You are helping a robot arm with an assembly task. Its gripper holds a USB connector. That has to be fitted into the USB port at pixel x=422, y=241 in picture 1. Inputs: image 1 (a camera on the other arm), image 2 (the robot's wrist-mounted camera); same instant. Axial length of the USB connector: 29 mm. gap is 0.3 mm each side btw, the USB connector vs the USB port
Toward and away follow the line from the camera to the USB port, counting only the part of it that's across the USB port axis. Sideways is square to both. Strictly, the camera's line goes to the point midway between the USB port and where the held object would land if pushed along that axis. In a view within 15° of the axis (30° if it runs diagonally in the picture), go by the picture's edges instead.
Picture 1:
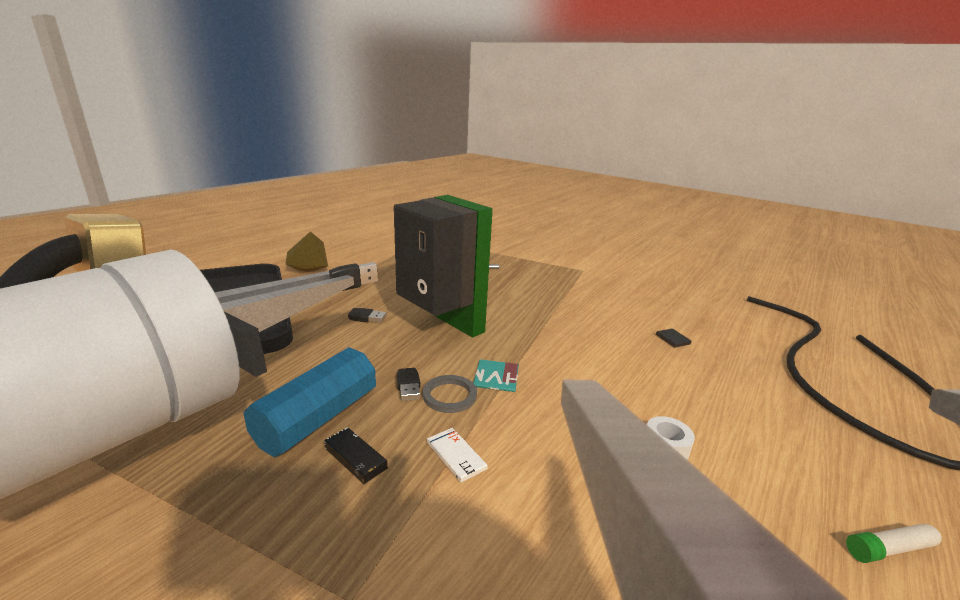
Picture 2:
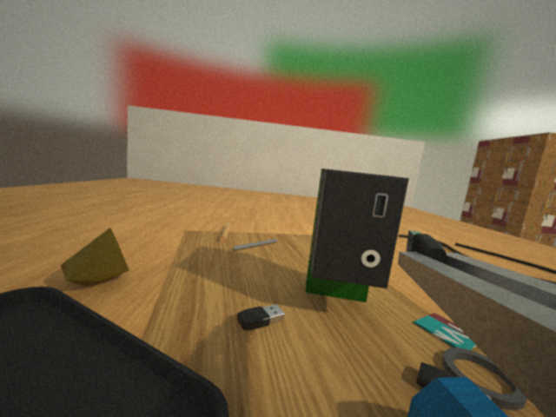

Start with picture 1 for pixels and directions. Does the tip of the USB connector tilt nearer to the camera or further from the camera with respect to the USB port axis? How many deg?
nearer, 8 deg
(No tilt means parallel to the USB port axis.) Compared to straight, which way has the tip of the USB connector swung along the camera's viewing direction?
Toward the camera
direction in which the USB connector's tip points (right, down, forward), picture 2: [0.27, -0.14, 0.95]
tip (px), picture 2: (412, 243)
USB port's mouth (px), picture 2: (380, 205)
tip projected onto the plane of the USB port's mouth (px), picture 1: (425, 258)
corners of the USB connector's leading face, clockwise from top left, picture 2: (408, 230), (419, 231), (416, 256), (405, 255)
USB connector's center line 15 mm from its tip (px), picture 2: (422, 253)
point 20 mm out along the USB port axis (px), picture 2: (391, 210)
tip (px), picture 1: (376, 271)
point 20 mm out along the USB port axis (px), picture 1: (398, 246)
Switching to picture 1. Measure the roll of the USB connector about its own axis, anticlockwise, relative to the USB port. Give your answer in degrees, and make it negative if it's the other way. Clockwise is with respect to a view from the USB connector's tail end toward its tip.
4
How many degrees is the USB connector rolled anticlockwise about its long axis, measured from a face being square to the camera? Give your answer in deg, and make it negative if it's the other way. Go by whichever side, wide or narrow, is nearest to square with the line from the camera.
-20
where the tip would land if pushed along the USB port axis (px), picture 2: (384, 224)
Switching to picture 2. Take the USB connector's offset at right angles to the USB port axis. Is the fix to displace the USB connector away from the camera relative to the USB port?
No
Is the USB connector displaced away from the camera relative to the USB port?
Yes
